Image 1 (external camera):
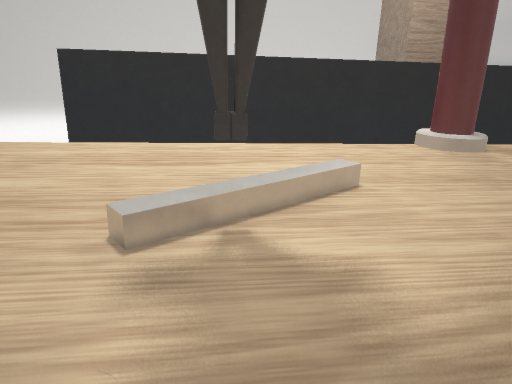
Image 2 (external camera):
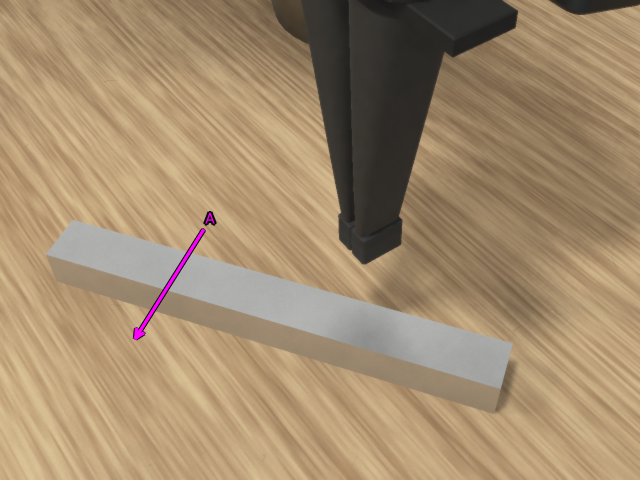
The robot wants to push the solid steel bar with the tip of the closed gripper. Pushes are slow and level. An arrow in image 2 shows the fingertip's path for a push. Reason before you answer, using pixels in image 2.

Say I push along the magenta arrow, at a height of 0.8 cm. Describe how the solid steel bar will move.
Center of mass: (268, 310)
Path: (203, 230) to (135, 337)
Looking along the push, its line passes 4.7 cm right of the center of mass.
Pushing on the right turns it counterclockwise.
Answer: It slides, and turns counterclockwise by about 30° (seen from above).
